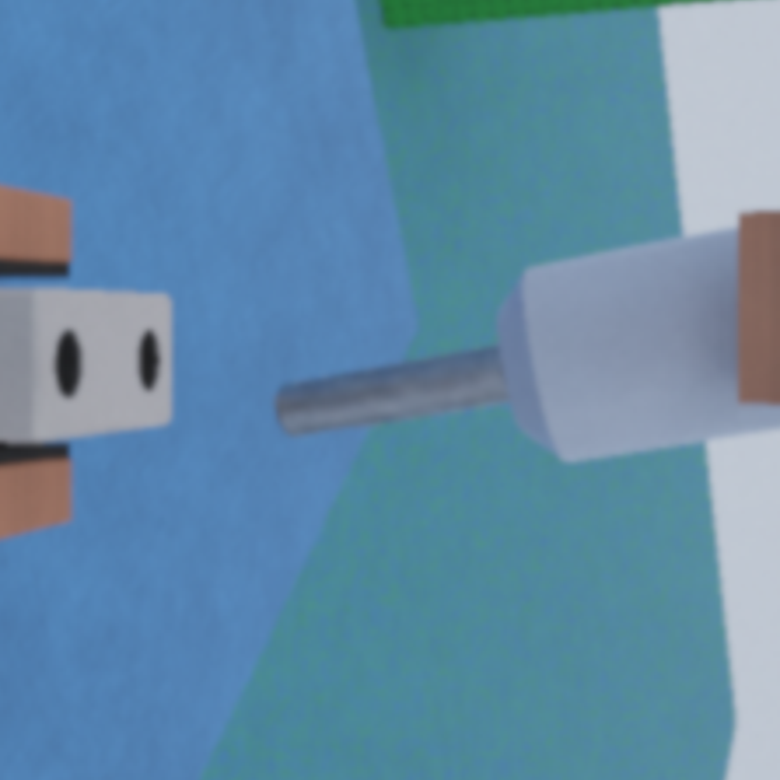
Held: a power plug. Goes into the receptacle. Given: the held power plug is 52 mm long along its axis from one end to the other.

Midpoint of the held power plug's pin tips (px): [315, 408]
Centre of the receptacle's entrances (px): [111, 362]
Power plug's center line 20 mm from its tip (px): [548, 367]
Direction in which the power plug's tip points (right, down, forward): [-0.89, 0.19, 0.41]
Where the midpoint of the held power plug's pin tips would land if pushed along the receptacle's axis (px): [122, 404]
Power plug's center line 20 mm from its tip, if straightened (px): [553, 413]
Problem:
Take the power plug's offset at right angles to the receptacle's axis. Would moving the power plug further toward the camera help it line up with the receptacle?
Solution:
Yes
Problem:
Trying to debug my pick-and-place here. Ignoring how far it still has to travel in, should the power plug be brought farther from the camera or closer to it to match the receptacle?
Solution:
Closer
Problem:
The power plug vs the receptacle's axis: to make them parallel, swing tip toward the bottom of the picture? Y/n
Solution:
No
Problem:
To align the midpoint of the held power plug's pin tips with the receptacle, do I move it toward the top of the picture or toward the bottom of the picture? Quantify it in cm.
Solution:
0.38 cm up
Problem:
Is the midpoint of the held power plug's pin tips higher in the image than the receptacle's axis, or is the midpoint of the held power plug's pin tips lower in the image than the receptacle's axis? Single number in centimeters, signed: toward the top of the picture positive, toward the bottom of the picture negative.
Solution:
-0.38
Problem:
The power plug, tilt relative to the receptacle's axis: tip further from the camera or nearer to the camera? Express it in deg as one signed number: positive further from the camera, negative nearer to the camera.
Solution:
+1
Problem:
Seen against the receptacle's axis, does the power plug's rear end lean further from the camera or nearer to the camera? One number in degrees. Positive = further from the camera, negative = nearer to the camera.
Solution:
-1
